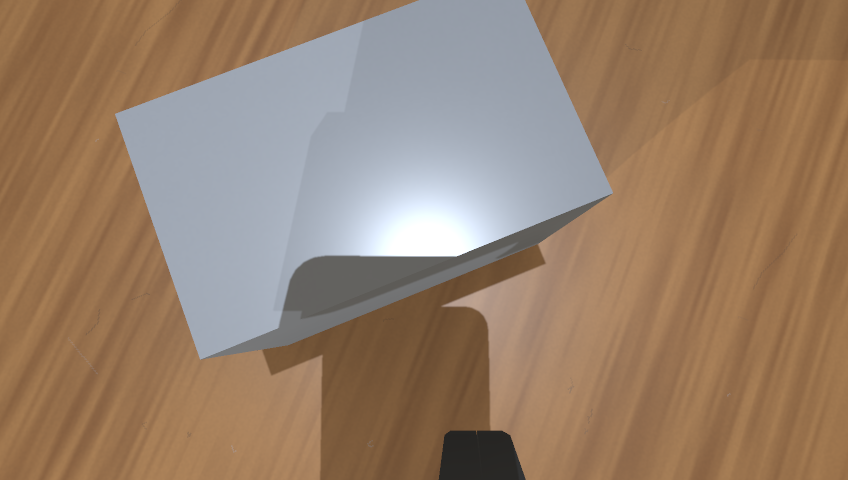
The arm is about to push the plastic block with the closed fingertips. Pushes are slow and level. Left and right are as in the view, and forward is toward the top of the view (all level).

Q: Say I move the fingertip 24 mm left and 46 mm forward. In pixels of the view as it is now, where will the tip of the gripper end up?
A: (345, 184)

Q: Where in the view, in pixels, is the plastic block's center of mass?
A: (376, 194)

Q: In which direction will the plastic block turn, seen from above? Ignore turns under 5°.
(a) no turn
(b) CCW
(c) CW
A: c
